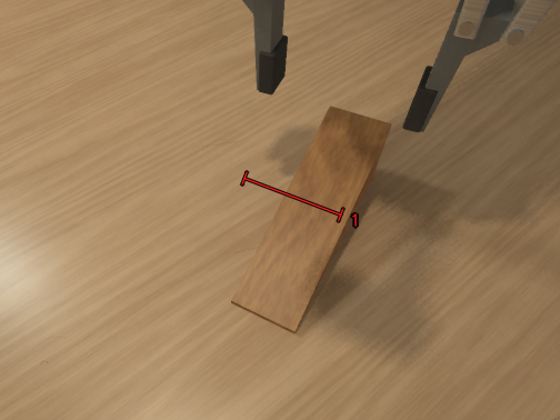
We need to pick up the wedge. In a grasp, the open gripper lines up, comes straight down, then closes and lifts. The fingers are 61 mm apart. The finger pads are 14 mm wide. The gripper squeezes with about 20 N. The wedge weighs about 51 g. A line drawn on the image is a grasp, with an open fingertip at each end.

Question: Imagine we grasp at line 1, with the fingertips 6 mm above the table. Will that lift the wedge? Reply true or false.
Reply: false
